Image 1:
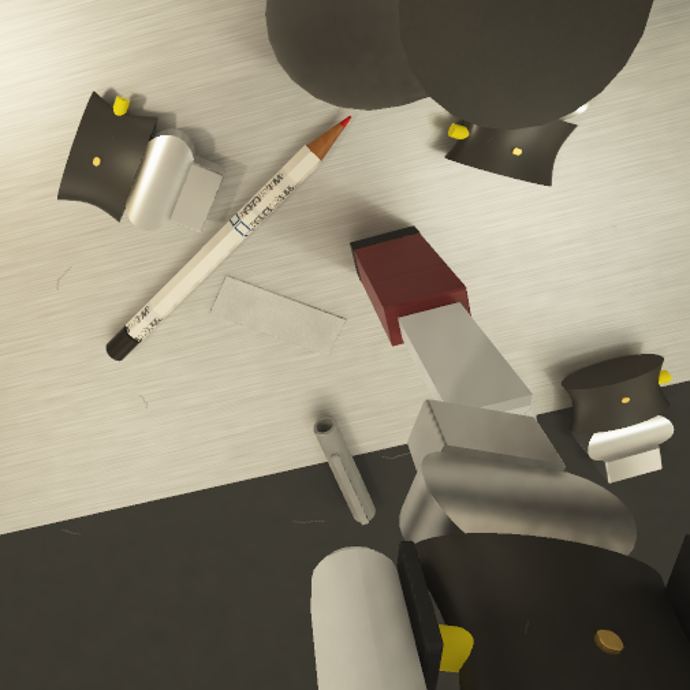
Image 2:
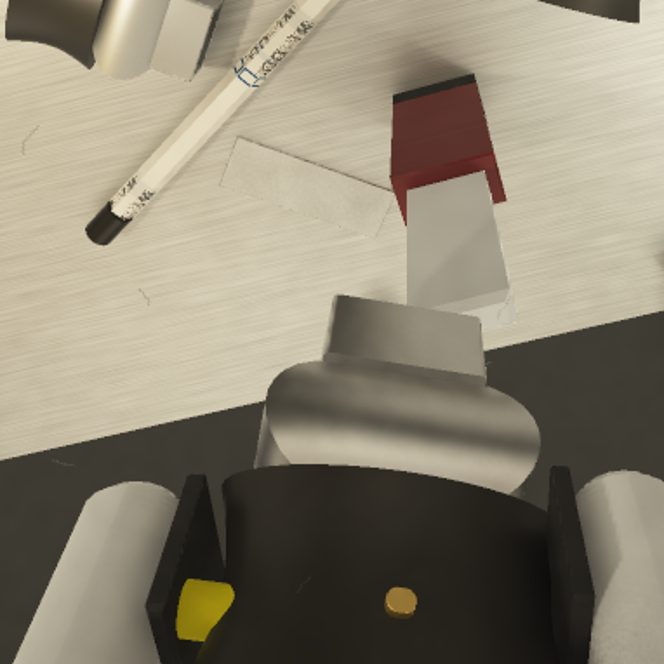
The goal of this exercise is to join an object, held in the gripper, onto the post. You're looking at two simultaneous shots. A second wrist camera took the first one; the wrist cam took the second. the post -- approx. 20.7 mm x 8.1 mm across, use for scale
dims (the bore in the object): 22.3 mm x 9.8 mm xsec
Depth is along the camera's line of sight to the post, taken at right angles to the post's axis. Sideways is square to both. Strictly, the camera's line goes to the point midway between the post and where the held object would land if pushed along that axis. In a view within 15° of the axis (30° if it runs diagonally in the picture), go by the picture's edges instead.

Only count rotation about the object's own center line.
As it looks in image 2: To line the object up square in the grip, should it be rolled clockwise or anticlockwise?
Anticlockwise
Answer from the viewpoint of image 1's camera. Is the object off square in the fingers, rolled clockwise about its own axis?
Yes
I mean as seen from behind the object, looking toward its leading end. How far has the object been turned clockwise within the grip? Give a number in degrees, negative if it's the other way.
13
